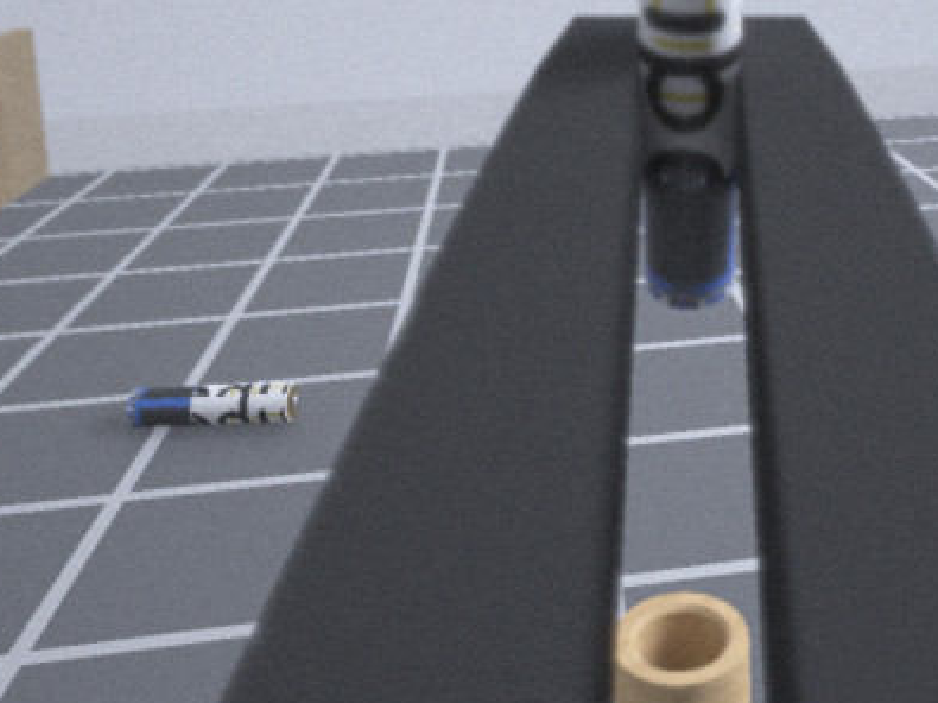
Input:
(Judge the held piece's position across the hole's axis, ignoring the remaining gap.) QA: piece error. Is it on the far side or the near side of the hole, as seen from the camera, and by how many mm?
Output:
Far side, 1.8 mm
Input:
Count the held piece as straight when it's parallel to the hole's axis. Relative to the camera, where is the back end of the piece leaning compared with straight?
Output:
Toward the camera
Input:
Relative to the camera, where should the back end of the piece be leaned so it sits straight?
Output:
Away from the camera
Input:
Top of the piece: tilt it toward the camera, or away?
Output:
Away
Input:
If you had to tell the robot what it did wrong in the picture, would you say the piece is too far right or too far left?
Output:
I'd say it's too far right.
